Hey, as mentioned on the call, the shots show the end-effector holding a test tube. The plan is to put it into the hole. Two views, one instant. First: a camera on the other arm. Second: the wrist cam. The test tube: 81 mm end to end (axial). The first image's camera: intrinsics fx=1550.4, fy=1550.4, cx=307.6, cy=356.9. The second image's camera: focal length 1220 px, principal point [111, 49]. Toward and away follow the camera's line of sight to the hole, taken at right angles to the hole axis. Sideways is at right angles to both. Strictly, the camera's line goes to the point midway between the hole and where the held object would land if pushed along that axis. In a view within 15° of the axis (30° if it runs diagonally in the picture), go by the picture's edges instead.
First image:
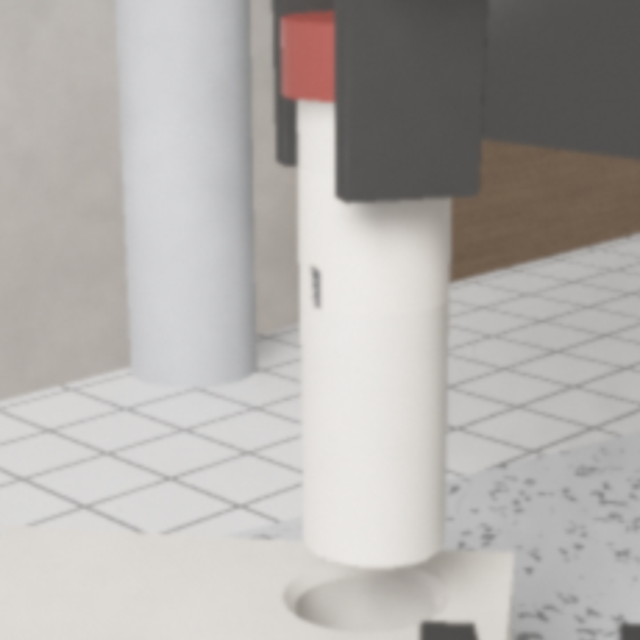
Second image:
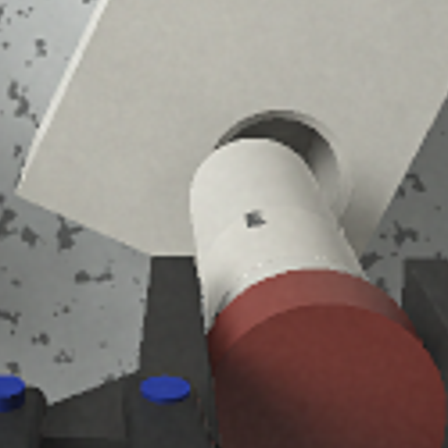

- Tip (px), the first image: [374, 543]
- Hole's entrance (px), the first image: [365, 595]
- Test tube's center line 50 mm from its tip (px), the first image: [374, 229]
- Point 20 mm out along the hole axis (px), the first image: [365, 479]
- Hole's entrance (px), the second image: [278, 181]
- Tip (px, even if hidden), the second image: [252, 197]
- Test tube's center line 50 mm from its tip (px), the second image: [289, 308]
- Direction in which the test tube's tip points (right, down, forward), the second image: [0.02, -0.18, 0.98]
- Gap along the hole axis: 11.6 mm
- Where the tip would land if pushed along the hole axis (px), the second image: [246, 178]
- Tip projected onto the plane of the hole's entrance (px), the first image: [374, 610]

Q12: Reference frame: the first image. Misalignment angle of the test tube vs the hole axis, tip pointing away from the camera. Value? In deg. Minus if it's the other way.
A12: 0

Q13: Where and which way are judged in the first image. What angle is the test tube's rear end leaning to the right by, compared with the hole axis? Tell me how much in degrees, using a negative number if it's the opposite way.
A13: 0

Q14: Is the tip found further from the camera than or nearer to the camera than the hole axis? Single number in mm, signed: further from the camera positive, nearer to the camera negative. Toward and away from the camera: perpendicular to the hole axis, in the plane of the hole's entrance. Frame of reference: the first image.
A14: -5.7

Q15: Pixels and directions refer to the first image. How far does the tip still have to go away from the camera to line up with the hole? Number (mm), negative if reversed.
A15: 5.7

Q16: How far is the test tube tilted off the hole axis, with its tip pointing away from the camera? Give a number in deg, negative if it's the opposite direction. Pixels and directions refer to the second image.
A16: 0
